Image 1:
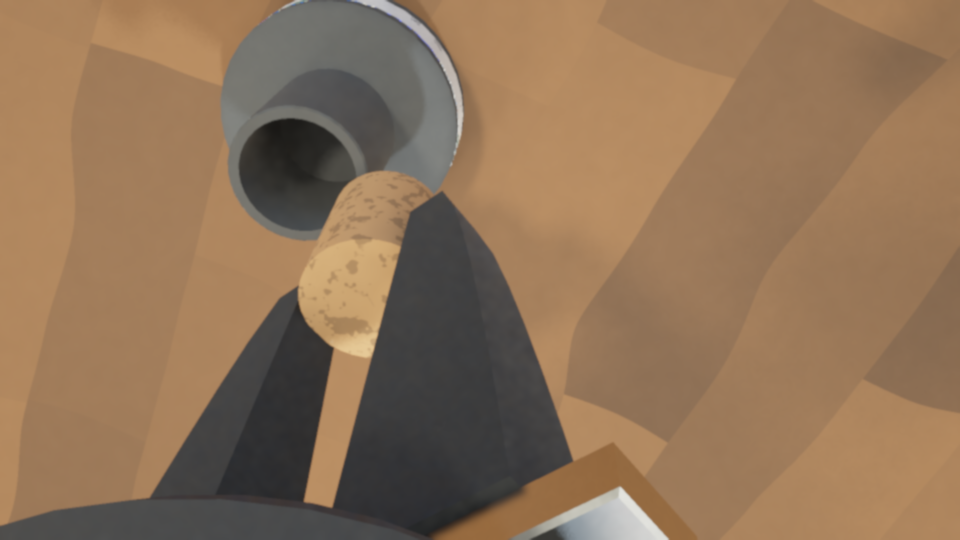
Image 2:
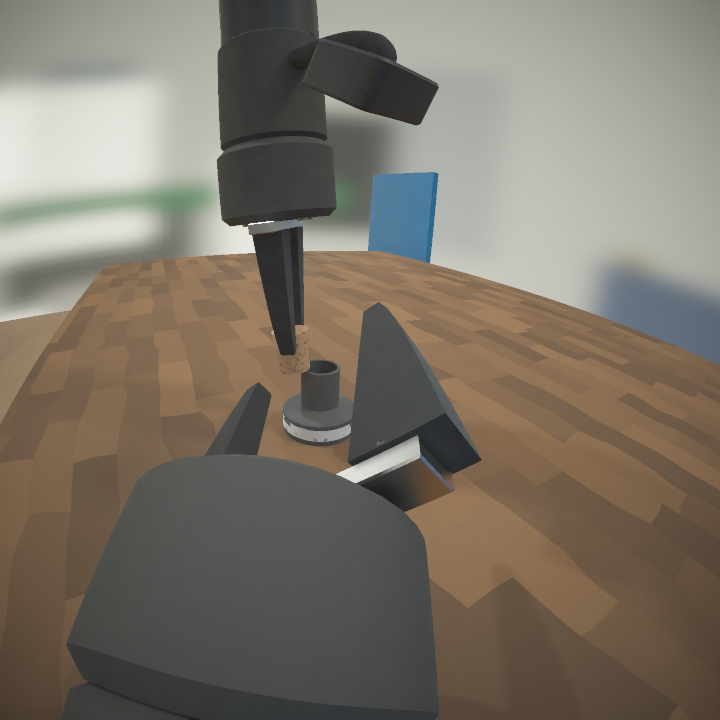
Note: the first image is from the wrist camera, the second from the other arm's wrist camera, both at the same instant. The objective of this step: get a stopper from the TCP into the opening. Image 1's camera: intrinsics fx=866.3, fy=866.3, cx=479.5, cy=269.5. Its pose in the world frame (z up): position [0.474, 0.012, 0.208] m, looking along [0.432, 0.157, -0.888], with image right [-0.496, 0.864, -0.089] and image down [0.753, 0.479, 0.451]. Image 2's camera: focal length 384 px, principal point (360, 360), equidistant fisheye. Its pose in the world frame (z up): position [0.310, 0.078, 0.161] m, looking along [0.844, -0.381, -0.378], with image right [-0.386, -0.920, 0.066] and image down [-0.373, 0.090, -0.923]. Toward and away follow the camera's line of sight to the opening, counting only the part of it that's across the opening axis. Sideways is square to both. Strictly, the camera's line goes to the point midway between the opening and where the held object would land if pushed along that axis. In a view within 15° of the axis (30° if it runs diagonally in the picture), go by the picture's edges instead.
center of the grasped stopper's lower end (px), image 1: (388, 220)
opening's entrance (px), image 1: (297, 176)
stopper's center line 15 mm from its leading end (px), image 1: (379, 260)
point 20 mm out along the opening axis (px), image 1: (266, 216)
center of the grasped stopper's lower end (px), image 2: (294, 368)
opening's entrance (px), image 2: (320, 366)
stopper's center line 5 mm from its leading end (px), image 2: (293, 361)
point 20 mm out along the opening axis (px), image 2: (321, 340)
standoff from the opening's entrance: 1.5 mm
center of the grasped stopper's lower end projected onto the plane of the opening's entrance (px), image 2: (294, 370)
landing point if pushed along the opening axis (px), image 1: (390, 217)
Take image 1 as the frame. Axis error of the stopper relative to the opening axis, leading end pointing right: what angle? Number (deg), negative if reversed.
-7
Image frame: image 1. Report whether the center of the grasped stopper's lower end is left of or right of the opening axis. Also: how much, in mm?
right, 19.7 mm
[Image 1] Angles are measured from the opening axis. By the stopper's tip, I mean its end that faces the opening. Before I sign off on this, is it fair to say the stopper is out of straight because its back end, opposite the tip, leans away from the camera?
Yes
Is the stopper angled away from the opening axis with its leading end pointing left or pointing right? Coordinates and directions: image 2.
right
